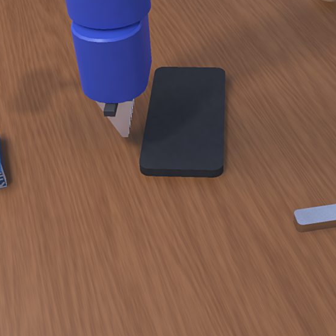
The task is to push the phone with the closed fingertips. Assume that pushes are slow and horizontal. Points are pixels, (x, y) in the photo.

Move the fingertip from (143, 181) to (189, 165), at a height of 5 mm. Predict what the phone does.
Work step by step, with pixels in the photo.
In the photo, it goes mostly right.
The center of mass is at (186, 116).
The push's line passes below the center of mass.
Pushing right, below the center of mass, turns it counterclockwise.
Answer: It slides, and turns counterclockwise by about 15° (seen from above).
